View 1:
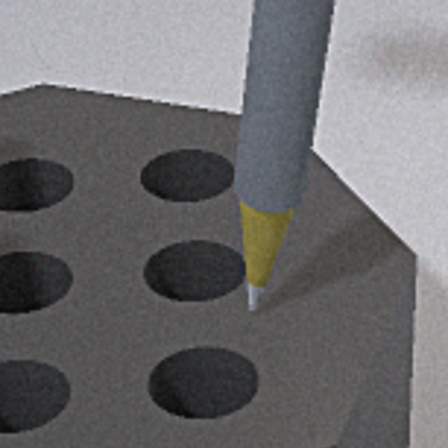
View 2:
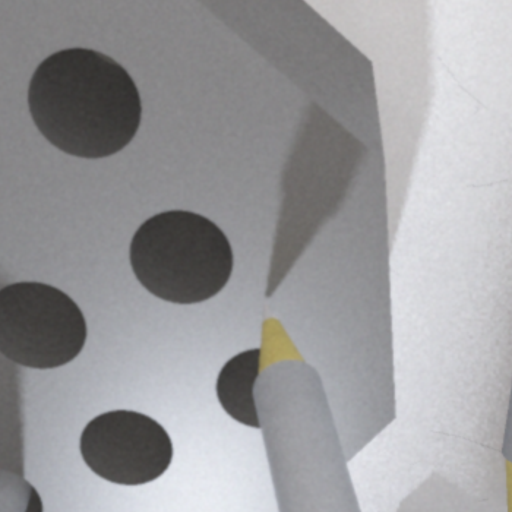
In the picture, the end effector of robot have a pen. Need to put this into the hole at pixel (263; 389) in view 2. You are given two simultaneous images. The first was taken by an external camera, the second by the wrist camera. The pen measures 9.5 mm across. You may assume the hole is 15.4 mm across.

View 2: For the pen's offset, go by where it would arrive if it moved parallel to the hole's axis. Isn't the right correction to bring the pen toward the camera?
No
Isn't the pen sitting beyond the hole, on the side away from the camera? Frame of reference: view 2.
No
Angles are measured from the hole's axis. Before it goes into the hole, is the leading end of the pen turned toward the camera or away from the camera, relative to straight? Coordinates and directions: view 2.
toward
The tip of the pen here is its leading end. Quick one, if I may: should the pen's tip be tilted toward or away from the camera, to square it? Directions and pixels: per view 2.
Away
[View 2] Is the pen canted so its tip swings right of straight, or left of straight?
Left
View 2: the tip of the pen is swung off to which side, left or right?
left
